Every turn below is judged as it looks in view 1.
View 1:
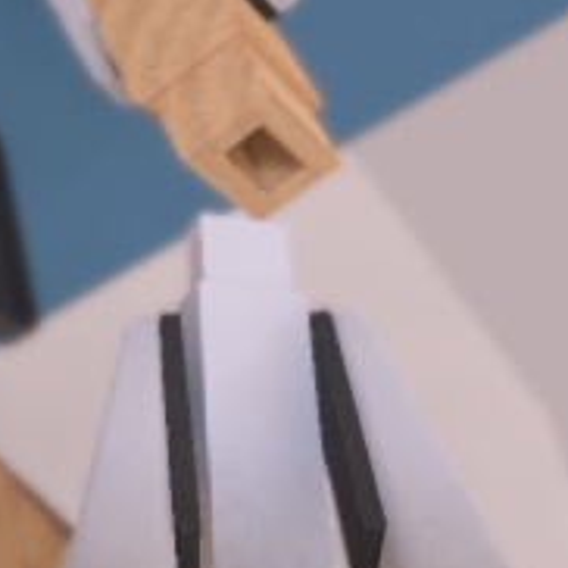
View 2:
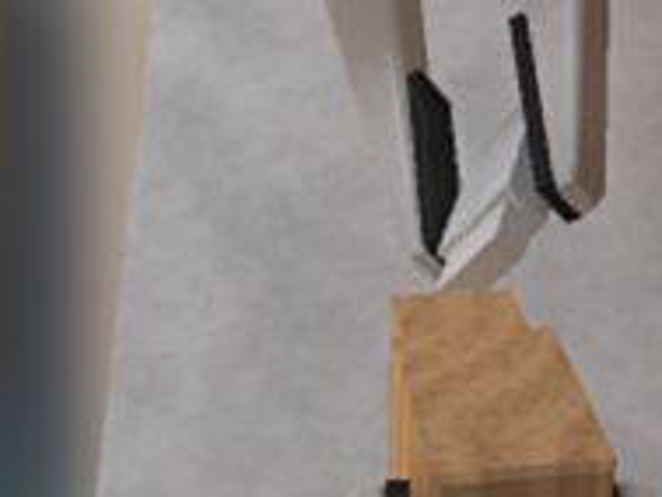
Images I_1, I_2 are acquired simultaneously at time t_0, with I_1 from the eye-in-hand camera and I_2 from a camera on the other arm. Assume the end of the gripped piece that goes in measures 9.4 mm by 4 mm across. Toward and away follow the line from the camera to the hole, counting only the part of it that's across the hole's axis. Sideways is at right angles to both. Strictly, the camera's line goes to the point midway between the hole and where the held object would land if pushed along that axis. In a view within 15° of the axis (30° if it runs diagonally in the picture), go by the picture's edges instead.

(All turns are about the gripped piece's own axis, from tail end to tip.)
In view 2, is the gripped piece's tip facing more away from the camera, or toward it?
Toward
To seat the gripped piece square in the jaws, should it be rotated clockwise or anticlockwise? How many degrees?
Anticlockwise, 18°
